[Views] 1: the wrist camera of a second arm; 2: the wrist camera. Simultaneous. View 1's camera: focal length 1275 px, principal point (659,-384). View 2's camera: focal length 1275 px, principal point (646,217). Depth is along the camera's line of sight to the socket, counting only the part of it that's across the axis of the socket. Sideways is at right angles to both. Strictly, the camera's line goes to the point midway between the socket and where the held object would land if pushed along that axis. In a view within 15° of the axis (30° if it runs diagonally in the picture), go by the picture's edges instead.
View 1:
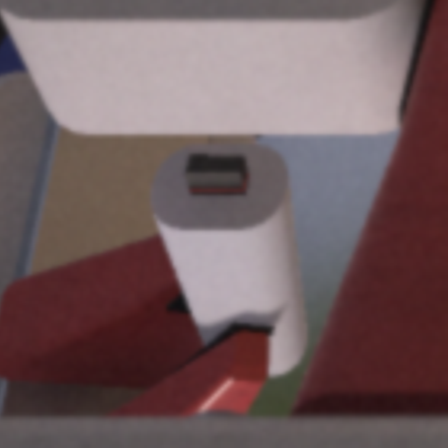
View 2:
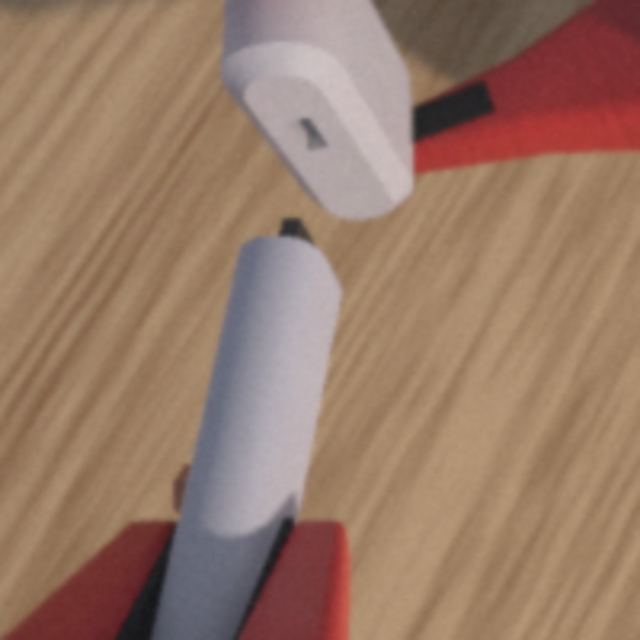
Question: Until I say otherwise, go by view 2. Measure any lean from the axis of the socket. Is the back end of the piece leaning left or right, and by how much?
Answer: Left, 9°
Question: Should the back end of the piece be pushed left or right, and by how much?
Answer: Right, 9°
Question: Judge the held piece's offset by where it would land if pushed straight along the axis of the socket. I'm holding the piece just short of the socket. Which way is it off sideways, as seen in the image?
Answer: Left.
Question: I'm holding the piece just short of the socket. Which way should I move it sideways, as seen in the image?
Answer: Right.
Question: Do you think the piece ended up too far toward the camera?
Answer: Yes
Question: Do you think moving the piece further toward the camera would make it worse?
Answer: Yes
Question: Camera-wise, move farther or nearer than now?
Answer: Farther
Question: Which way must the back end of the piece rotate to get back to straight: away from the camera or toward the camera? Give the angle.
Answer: Away from the camera, 5°
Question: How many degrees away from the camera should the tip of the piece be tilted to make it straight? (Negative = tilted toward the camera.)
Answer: -5°
